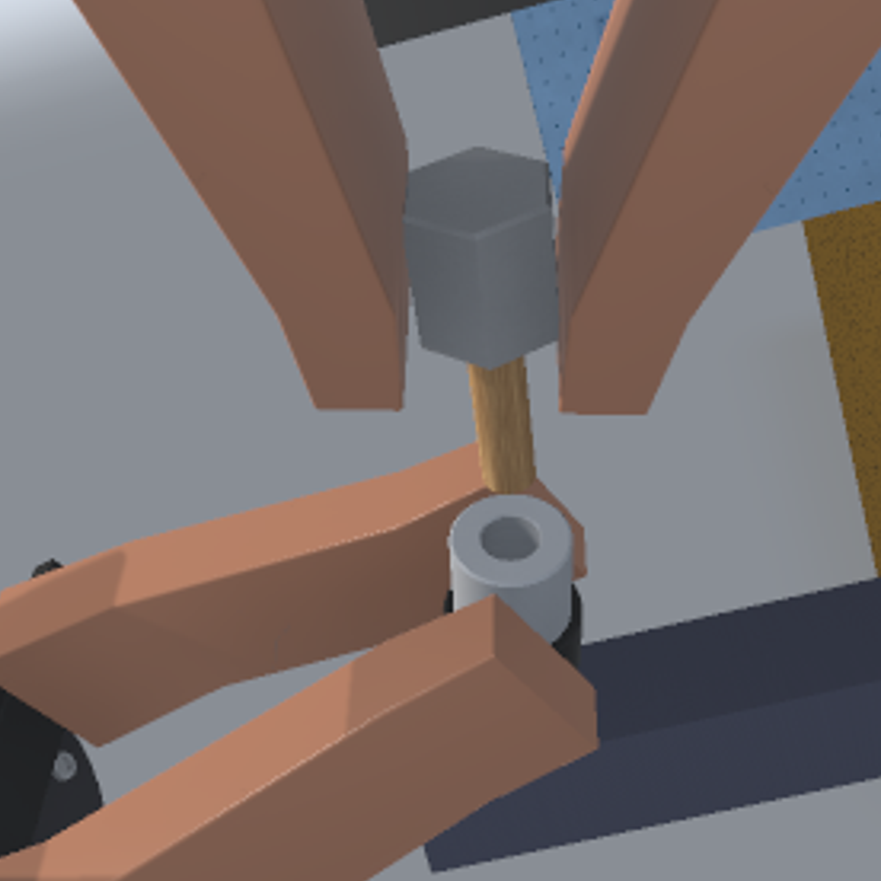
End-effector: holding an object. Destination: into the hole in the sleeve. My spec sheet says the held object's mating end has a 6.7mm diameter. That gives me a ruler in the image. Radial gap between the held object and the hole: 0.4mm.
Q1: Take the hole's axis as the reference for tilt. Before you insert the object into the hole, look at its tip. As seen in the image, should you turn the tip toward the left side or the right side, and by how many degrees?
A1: The left side, 3.6 degrees
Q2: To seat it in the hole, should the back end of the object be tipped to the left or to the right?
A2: right
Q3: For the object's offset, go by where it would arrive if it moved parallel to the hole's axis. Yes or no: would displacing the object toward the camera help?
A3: Yes
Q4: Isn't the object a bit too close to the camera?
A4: No
